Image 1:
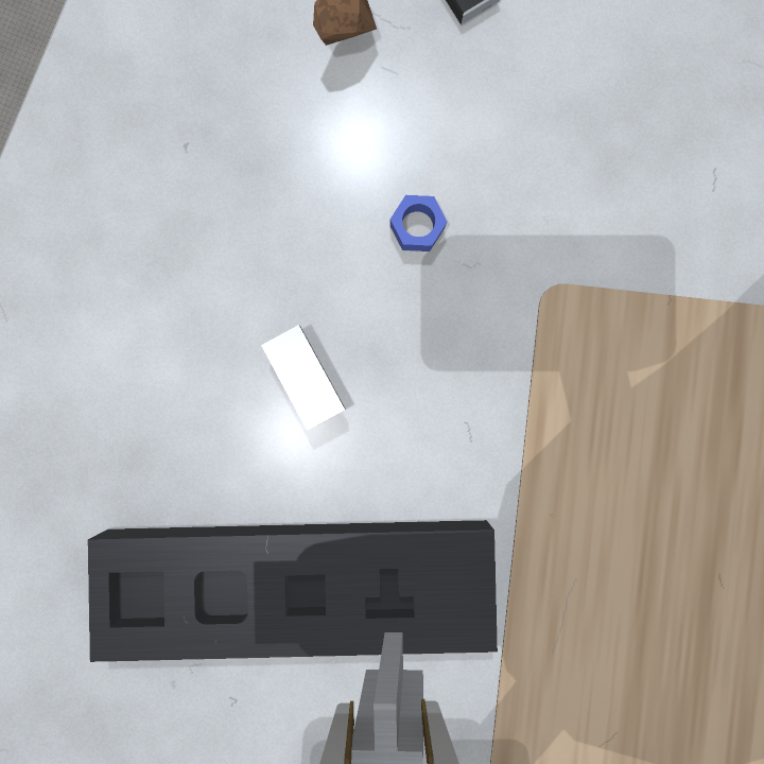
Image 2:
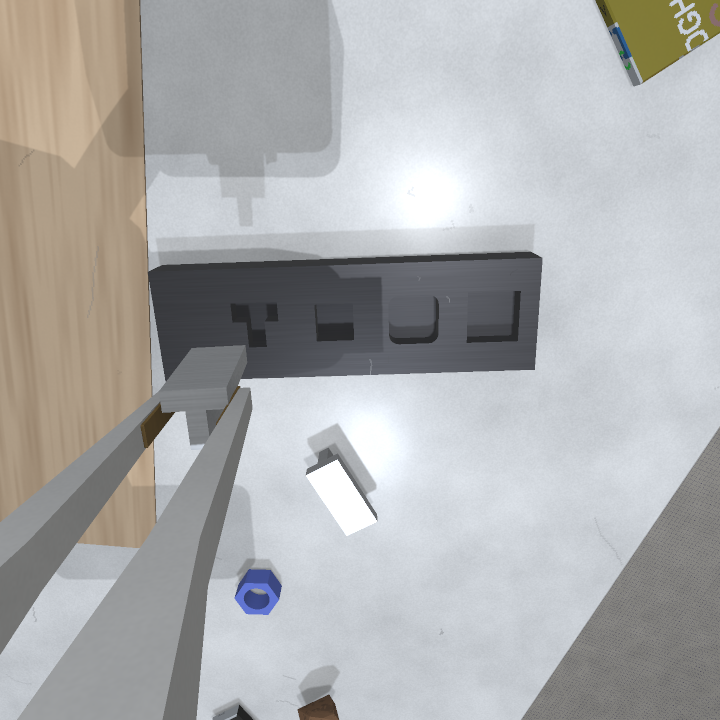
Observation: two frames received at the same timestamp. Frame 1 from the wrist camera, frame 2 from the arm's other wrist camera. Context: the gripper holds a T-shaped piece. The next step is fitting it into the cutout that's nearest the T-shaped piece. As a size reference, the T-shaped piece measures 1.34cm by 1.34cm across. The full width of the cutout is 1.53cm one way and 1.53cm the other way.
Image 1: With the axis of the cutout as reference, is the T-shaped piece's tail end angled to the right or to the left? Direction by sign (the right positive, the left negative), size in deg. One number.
-4
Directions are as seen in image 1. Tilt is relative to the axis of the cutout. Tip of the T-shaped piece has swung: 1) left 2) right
2
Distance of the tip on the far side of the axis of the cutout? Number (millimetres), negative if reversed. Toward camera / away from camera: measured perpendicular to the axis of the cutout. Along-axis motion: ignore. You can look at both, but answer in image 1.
0.2
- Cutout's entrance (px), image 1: [389, 593]
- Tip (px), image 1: [394, 660]
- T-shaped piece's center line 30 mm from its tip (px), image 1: [385, 738]
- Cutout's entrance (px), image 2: [255, 325]
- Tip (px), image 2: [221, 371]
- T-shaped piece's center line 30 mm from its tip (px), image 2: [197, 419]
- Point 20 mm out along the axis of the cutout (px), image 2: [243, 343]
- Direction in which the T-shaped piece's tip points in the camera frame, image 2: [-0.07, -0.31, 0.95]
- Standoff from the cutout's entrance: 44.9 mm
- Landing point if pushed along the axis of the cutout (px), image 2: [254, 324]
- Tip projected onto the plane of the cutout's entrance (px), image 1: [390, 594]
